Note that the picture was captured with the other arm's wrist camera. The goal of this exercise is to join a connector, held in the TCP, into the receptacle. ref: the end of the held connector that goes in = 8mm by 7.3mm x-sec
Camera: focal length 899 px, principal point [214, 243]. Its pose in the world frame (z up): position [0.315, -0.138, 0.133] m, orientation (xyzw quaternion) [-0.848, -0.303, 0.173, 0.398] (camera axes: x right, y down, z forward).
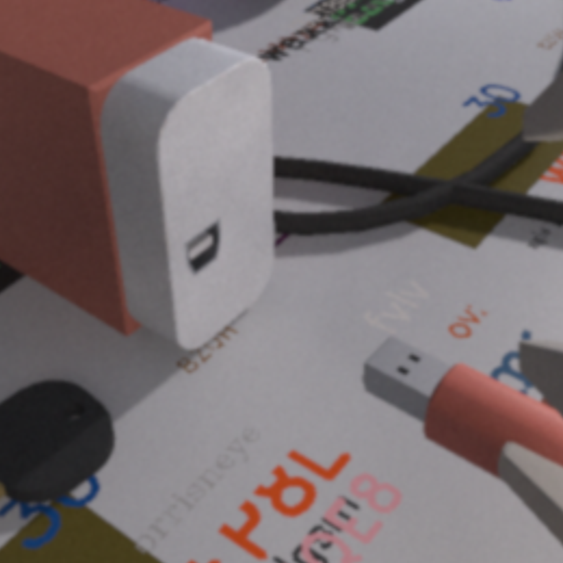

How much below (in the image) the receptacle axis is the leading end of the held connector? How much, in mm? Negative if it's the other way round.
+4.3

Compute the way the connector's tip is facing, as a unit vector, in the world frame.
[-1.00, 0.00, 0.00]

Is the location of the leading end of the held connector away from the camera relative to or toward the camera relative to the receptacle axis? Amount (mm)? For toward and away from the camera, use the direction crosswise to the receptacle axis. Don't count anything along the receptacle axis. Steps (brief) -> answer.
Tip at [375, 364], receptacle at [204, 249]
Gap along the axis ≈ 42.1 mm
Pushed straight in, it lands at [184, 264]
Its miss has a component of 10.7 px toward the camera
Scale that way ≈ 2.88 px/mm
Offset = 10.7 / 2.88 = 3.7 mm
=> 3.7 mm toward

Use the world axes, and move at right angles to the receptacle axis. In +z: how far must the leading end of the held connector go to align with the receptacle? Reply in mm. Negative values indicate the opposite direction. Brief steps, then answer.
Move down in the image ≈ -4.3 mm, along [0.00, -0.76, -0.66]
Move away from the camera ≈ 3.7 mm, along [0.00, 0.66, -0.76]
z: -4.3 × -0.66 + 3.7 × -0.76 = 0.0 mm
=> 0.0

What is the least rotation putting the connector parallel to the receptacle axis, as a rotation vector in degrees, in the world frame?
[0, 0, 0]

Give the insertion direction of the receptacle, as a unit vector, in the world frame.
[-1.00, 0.00, 0.00]
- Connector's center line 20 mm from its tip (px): [488, 424]
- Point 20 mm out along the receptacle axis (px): [287, 291]
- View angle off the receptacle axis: 57°
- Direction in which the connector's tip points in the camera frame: [-0.76, -0.38, 0.53]
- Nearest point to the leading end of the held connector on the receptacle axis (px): [394, 345]
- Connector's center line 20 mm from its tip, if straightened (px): [488, 424]
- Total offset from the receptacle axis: 5.7 mm
